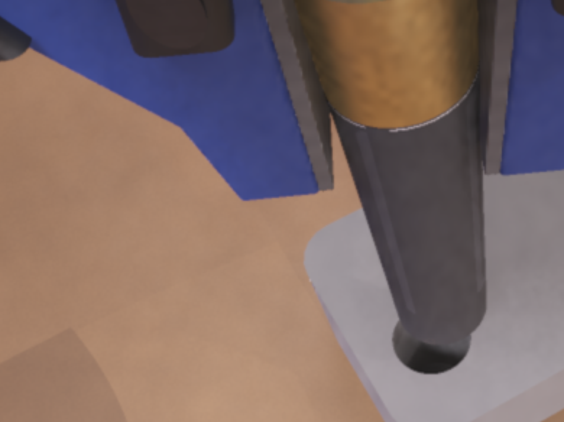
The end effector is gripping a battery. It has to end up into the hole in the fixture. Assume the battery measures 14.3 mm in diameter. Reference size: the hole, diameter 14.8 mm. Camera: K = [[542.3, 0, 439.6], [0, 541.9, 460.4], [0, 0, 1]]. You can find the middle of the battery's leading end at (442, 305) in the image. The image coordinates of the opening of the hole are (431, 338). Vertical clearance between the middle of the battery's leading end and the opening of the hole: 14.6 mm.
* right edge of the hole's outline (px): (471, 334)
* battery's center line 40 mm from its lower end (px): (398, 60)
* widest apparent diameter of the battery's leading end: 90 px
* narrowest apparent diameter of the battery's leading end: 78 px
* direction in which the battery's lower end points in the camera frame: [0.10, 0.27, 0.96]
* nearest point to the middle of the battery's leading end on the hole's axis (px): (426, 293)
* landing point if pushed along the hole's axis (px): (444, 349)

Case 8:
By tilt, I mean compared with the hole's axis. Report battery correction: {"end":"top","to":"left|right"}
{"end":"top","to":"right"}

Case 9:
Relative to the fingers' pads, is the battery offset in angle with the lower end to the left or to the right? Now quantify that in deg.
right, 4°

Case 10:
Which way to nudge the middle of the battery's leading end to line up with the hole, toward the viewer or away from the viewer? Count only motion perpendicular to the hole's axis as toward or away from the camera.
away

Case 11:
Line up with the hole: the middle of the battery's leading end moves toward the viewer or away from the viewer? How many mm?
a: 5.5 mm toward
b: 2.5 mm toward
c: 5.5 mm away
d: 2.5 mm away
d

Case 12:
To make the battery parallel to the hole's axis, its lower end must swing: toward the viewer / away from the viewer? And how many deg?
0°
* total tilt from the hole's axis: 3°
